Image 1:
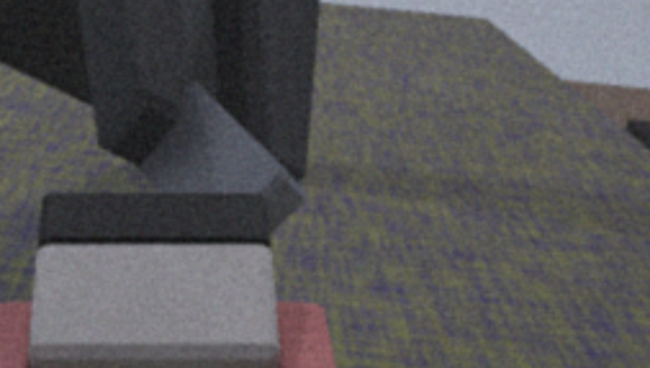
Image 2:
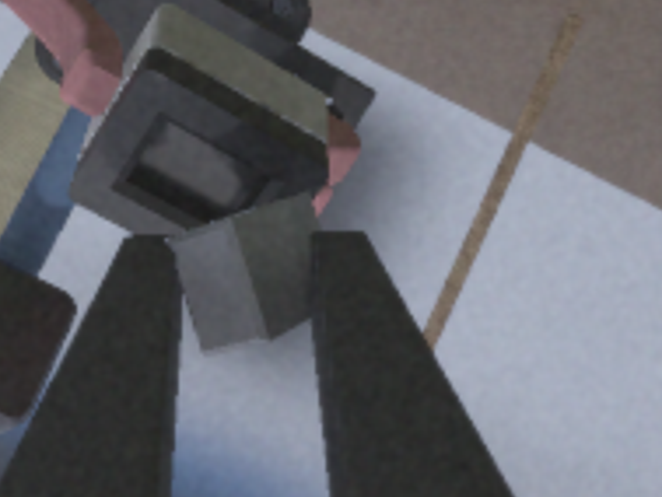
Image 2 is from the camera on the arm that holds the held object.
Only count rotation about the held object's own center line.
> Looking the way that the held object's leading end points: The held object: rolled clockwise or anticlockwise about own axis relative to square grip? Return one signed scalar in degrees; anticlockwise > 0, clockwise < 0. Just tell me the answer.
+18.5

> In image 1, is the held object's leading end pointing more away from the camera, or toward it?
Toward
